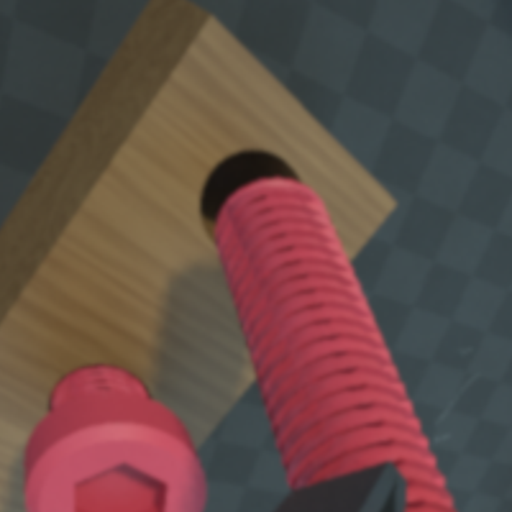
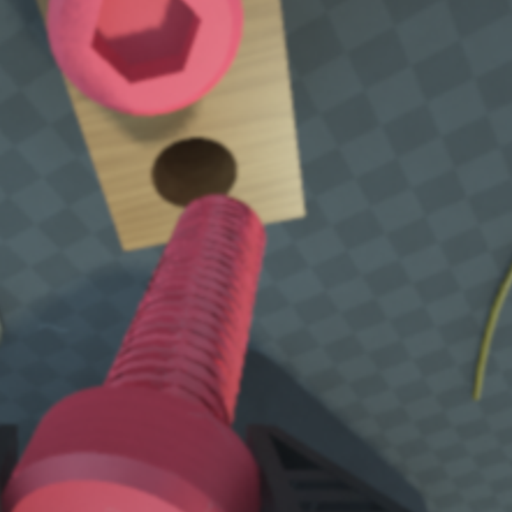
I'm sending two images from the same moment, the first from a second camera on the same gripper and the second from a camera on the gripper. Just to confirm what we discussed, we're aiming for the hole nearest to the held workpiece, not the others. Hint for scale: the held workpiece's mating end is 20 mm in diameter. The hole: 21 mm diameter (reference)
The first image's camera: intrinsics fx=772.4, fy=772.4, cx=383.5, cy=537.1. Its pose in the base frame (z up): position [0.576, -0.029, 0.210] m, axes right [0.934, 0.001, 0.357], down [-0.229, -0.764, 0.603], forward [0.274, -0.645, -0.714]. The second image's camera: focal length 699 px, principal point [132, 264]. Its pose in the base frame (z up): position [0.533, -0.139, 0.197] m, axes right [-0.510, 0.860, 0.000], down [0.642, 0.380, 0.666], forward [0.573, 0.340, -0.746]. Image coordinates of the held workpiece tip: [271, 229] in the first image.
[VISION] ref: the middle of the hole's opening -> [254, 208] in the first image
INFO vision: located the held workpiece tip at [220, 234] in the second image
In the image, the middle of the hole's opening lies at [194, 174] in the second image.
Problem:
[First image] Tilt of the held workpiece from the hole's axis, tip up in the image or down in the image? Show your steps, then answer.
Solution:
Tip at [271, 229]
30 mm back along its center line: [317, 355]
If it were straight, that would be at [325, 297]
The difference has a component of 61.0 px down in the image
At about 6.5 px/mm, that's 61.0 / 6.5 = 9.4 mm
Its back end leans asin(9.4 / 30) = 18° that way, so its tip points up in the image
So: up

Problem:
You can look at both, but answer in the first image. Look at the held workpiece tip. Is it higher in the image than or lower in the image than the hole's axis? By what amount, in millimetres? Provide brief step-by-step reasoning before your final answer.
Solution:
Tip at [271, 229], hole at [254, 208]
Gap along the axis ≈ 23.1 mm
Pushed straight in, it lands at [240, 190]
Its miss has a component of 19.1 px up in the image
Scale that way ≈ 5.5 px/mm
Offset = 19.1 / 5.5 = 3.5 mm
So: higher, 3.5 mm

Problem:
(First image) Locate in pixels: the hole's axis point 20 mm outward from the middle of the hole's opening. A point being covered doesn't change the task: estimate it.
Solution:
[281, 242]

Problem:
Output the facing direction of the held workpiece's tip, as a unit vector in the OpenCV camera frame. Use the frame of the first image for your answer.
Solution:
[-0.30, -0.82, 0.49]

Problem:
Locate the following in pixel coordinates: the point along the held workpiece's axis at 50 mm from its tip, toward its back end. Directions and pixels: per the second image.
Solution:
[175, 377]

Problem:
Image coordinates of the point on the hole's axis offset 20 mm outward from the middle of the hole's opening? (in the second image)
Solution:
[200, 225]

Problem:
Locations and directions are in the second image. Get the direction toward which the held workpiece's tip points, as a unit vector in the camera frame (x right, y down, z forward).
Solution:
[0.25, -0.49, 0.84]

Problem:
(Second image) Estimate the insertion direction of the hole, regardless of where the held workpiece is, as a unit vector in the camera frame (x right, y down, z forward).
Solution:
[0.00, -0.67, 0.75]

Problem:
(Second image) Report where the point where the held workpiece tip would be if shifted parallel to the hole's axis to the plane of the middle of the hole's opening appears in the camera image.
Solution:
[211, 173]

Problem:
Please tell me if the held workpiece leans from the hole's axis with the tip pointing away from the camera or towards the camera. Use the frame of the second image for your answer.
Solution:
away
